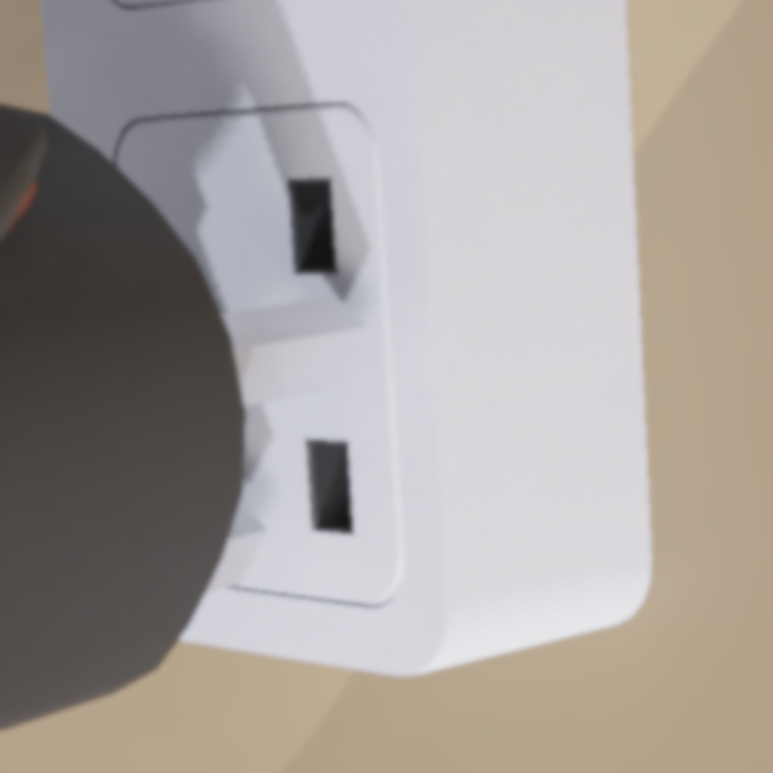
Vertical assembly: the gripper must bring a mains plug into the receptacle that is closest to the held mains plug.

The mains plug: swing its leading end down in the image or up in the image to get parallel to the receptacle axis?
down
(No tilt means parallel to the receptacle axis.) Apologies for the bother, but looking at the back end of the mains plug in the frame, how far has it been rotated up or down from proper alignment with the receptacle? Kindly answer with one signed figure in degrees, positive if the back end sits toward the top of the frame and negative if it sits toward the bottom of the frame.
-4°
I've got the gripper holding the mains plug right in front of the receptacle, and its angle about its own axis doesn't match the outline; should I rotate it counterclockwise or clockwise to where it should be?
Rotate it 39° counterclockwise.
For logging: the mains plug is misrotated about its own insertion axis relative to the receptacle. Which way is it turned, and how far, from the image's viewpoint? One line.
clockwise 39 degrees
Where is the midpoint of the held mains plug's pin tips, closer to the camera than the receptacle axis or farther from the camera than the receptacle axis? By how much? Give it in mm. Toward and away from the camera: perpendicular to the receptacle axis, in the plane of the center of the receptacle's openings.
closer, 2.3 mm
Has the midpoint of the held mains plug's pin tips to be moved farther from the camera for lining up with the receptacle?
yes
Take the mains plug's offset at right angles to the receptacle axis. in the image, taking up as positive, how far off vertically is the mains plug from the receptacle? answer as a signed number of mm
-1.2 mm
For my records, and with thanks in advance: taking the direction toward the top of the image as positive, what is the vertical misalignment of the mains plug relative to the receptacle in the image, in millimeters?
-1.2 mm
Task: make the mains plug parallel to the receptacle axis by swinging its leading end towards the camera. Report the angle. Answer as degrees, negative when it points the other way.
+7
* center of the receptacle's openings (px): [251, 355]
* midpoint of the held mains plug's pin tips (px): [219, 372]
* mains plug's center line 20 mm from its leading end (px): [21, 408]
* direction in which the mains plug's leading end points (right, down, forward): [0.50, -0.18, 0.85]
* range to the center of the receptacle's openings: 19.3 cm
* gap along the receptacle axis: 5.0 mm
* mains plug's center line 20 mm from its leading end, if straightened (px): [0, 394]
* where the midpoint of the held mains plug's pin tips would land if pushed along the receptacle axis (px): [268, 367]
